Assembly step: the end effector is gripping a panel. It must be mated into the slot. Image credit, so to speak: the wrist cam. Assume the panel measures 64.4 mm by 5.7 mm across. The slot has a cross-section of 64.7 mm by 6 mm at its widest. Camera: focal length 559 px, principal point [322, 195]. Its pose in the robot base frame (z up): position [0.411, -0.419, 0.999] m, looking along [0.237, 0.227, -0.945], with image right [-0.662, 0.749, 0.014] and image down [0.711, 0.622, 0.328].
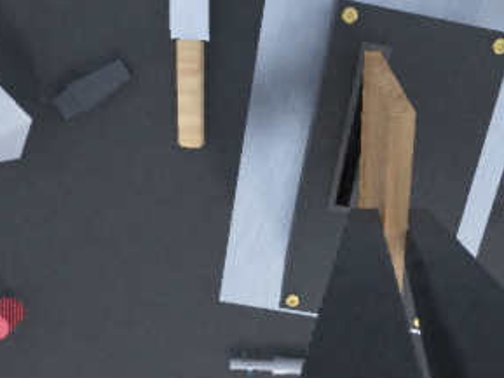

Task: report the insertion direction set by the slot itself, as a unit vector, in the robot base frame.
[0.00, 0.00, -1.00]
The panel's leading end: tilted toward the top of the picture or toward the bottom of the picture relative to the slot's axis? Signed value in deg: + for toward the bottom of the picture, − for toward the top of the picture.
-4
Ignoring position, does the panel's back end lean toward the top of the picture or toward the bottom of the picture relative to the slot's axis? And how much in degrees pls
4 deg down
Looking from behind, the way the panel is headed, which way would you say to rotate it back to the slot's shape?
Clockwise.
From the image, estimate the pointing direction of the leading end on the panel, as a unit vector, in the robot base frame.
[-0.07, -0.04, -1.00]
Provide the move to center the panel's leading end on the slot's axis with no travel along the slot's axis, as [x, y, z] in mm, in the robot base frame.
[2.8, -1.9, 0.0]
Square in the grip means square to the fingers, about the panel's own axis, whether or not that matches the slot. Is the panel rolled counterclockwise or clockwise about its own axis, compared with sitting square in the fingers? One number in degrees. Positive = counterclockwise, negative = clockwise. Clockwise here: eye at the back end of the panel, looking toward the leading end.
-1
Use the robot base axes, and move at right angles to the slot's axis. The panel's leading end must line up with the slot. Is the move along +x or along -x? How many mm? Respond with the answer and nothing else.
2.8 mm +x
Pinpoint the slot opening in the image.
[357, 132]
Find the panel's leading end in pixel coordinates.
[368, 136]
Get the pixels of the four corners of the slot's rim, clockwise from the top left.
[368, 50], [383, 53], [348, 207], [334, 204]
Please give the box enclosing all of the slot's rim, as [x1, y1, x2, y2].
[334, 50, 383, 207]
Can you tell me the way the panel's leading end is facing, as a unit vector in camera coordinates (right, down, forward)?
[0.00, -0.40, 0.92]
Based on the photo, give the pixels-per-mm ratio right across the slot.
2.5
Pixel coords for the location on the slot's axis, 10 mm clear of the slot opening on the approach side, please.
[359, 138]
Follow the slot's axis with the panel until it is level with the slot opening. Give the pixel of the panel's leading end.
[366, 130]
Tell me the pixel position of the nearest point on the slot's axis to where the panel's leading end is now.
[360, 138]
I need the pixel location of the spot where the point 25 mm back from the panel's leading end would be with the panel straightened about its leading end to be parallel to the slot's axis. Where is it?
[375, 153]
